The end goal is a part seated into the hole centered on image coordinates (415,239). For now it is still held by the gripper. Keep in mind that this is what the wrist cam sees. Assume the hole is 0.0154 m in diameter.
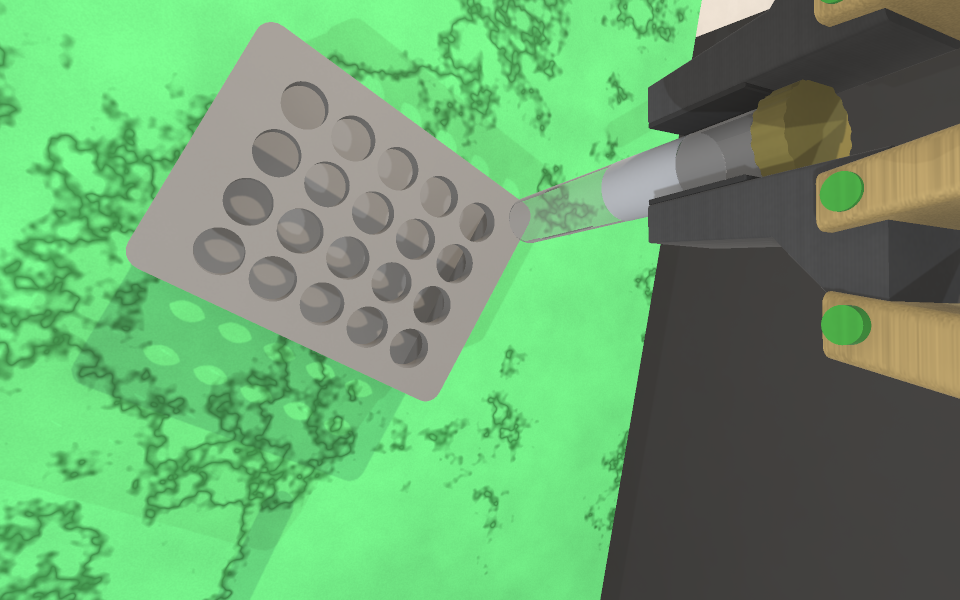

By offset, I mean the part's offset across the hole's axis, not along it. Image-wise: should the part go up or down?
Down
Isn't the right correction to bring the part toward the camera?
Yes
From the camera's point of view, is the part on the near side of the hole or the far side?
The far side.
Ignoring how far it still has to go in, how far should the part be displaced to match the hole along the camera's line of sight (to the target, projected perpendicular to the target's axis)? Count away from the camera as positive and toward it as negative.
-8.5 mm
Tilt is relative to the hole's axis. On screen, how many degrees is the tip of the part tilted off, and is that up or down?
9°, down
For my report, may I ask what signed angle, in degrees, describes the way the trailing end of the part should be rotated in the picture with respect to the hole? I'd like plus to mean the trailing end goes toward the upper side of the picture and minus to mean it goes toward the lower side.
-9°
